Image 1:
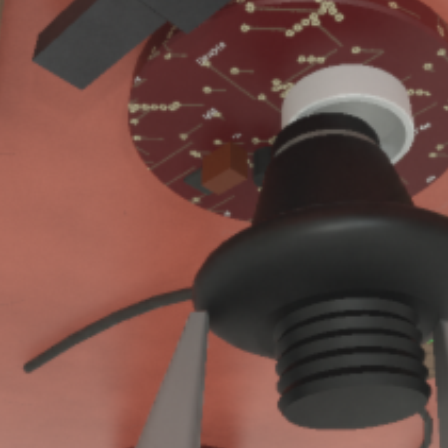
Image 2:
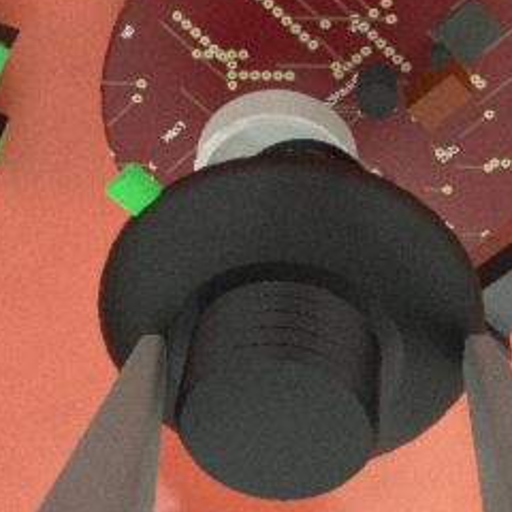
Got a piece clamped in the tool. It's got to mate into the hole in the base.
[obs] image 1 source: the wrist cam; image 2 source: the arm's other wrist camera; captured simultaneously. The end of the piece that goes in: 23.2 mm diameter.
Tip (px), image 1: (324, 145)
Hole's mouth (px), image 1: (348, 140)
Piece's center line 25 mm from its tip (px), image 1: (336, 247)
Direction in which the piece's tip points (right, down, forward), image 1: [-0.07, -0.84, 0.53]
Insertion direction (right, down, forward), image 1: [-0.03, -0.83, 0.56]
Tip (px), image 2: (305, 195)
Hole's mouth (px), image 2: (274, 187)
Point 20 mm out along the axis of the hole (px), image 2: (269, 257)
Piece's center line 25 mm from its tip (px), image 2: (294, 283)
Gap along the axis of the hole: 0.0018 m
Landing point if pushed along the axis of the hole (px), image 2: (305, 189)
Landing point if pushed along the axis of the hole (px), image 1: (324, 139)
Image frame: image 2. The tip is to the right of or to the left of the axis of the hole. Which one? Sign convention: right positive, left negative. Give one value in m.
0.0052
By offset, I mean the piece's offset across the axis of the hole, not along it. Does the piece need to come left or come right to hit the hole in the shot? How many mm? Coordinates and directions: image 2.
Left, 5.2 mm
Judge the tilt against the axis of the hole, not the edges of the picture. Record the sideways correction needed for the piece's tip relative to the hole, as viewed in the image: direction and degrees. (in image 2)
Left, 3°
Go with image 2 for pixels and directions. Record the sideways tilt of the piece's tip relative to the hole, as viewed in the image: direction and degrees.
Right, 3°
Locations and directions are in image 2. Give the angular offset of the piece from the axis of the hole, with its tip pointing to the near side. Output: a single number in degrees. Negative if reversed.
-1
